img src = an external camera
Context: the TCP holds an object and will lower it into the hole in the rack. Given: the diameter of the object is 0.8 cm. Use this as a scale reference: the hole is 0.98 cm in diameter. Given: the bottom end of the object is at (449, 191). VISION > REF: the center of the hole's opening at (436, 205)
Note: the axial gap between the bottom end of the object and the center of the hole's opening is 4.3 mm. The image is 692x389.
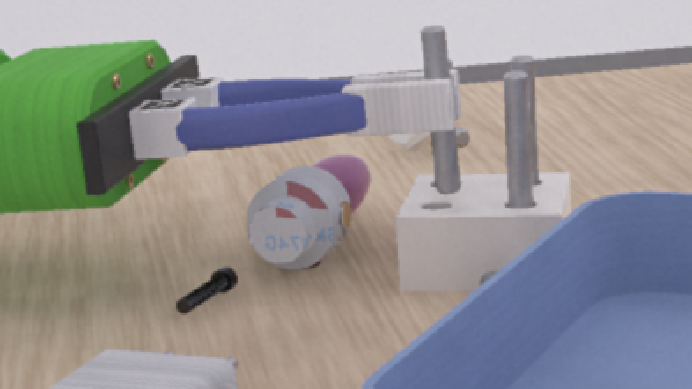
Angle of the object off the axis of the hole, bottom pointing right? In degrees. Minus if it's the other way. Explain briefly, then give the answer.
Bottom at (449, 191)
50 mm back along its center line: (433, 36)
If it were straight, that would be at (441, 36)
The difference has a component of 8.1 px left
At about 3.22 px/mm, that's 8.1 / 3.22 = 2.5 mm
Its top leans asin(2.5 / 50) = 3° that way, so its bottom points right
Answer: 3
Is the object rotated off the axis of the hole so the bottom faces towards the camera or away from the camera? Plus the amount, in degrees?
1 deg towards
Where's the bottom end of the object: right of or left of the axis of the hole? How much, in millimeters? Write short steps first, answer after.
Bottom at (449, 191), hole at (436, 205)
Gap along the axis ≈ 4.3 mm
Pushed straight in, it lands at (449, 204)
Its miss has a component of 13.2 px right
Scale that way ≈ 3.15 px/mm
Offset = 13.2 / 3.15 = 4.2 mm
Answer: 4.2 mm right
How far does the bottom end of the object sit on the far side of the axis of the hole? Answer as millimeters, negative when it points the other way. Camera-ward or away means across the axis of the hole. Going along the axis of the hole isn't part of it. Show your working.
Bottom at (449, 191), hole at (436, 205)
Gap along the axis ≈ 4.3 mm
Pushed straight in, it lands at (449, 204)
Its miss has a component of 0.4 px towards the camera
Scale that way ≈ 0.84 px/mm
Offset = 0.4 / 0.84 = 0.5 mm
Answer: -0.5
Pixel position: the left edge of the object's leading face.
(439, 192)
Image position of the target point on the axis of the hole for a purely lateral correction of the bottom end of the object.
(435, 192)
